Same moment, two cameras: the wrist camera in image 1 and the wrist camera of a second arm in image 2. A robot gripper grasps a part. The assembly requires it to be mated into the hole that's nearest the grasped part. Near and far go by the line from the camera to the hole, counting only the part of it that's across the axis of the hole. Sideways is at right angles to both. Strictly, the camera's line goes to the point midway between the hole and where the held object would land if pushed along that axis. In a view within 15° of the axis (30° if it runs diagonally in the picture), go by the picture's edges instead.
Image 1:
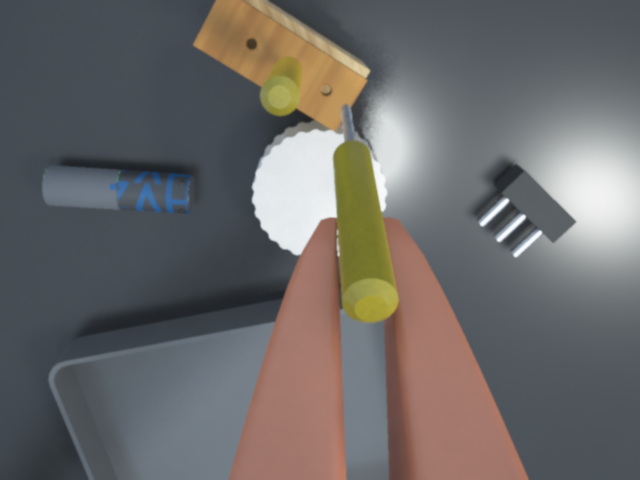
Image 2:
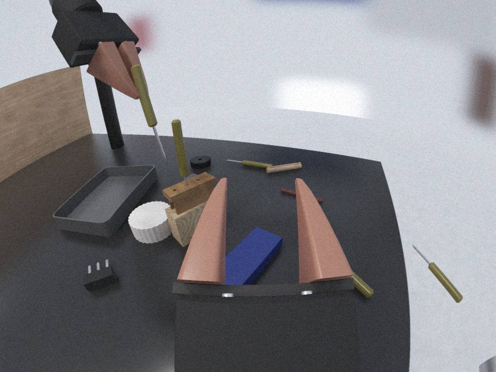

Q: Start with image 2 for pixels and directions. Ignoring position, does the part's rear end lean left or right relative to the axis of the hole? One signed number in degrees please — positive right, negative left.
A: -9
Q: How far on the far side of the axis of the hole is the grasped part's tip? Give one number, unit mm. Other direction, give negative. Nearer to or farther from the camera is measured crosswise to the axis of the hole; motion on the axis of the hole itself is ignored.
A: -4
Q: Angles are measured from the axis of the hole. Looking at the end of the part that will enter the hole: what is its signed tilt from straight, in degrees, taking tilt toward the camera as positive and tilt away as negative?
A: 7°
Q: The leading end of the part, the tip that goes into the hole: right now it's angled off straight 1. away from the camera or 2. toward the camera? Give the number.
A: 2
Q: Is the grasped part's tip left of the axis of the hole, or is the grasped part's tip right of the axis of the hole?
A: left
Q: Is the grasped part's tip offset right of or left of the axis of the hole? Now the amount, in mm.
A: left, 2 mm
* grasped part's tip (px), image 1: (345, 104)
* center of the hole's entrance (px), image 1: (326, 90)
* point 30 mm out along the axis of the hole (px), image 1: (328, 103)
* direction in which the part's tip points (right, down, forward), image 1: [-0.01, -0.53, 0.85]
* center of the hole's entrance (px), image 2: (174, 189)
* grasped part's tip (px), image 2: (166, 161)
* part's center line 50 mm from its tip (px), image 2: (148, 112)
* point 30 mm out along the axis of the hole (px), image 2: (169, 164)
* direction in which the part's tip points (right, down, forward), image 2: [0.23, 0.87, 0.44]
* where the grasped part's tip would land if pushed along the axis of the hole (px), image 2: (173, 192)
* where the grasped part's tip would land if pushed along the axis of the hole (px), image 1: (339, 88)
